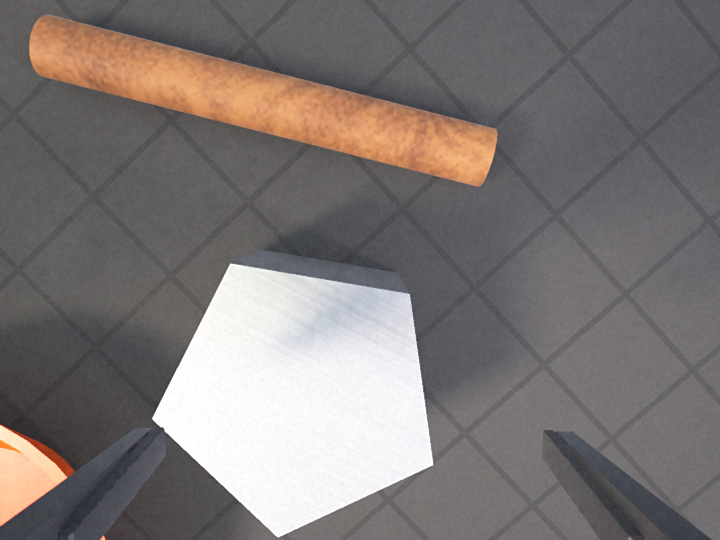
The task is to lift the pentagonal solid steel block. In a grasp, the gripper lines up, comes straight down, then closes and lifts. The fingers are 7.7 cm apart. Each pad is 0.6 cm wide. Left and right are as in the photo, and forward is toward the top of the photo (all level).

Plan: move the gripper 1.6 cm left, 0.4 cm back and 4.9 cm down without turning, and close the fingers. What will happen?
It's held firmly, and lifts cleanly.

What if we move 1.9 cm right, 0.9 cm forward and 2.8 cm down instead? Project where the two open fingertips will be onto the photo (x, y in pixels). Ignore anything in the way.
(278, 361) and (584, 363)

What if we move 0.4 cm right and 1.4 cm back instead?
(189, 503) and (560, 506)

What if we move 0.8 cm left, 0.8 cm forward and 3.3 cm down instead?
(177, 358) and (472, 361)

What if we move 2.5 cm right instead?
(286, 440) and (662, 443)

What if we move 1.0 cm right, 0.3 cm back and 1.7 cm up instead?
(193, 497) and (630, 500)

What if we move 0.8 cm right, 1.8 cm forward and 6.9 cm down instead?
(261, 296) and (500, 298)

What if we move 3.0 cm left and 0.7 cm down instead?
(41, 426) and (395, 429)
